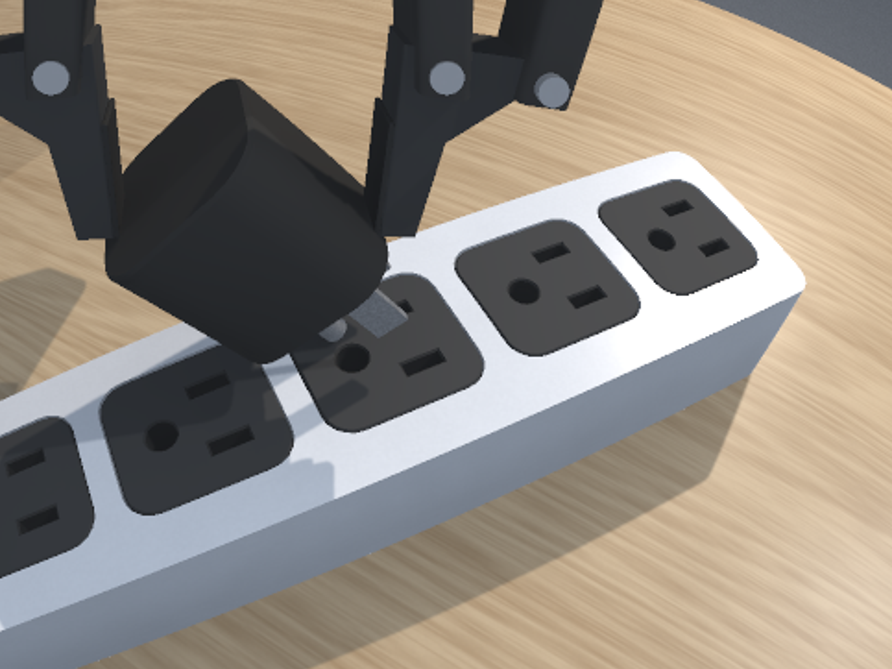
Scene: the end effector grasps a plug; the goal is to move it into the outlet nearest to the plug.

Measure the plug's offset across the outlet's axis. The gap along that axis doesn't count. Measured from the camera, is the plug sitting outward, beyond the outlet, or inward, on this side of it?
Outward
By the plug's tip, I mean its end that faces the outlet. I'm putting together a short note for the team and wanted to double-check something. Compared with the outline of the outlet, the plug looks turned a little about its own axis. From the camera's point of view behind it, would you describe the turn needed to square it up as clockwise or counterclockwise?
Counterclockwise
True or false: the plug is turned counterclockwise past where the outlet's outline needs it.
False
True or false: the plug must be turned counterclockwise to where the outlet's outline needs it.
True
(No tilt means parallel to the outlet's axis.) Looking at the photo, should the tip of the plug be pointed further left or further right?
It should be pointed further left.
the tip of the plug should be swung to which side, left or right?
left
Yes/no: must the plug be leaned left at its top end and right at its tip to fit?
no
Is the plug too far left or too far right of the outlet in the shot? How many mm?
Left, 3.0 mm
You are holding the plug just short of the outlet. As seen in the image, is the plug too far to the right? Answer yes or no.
No
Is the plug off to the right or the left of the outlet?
It's off to the left.
